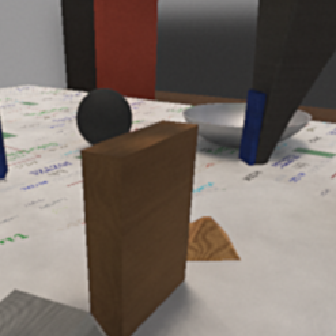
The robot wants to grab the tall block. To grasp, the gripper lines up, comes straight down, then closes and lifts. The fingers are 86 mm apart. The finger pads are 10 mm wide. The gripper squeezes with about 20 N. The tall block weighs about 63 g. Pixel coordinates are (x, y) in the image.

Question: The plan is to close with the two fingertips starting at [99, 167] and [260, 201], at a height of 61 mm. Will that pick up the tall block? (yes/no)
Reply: yes
